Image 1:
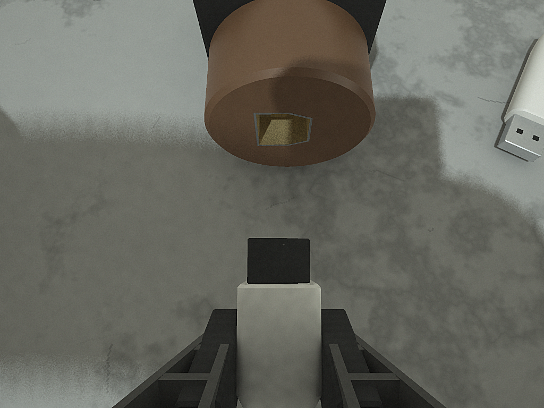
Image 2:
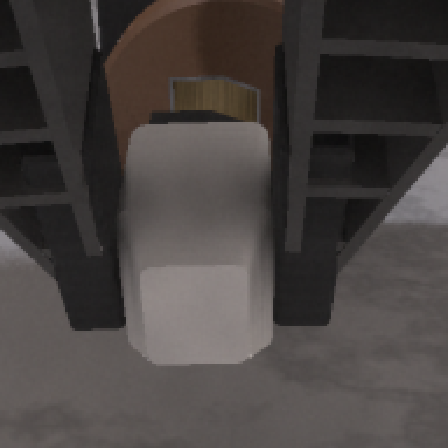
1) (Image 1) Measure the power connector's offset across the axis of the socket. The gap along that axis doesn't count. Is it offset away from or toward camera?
Toward
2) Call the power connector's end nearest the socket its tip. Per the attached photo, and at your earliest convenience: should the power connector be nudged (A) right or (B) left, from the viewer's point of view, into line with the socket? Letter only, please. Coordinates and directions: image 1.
A
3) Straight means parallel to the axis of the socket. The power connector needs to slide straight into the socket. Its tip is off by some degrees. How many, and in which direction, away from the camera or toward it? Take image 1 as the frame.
12 degrees, toward the camera.
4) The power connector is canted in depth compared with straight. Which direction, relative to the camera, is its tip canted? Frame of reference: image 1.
Toward the camera
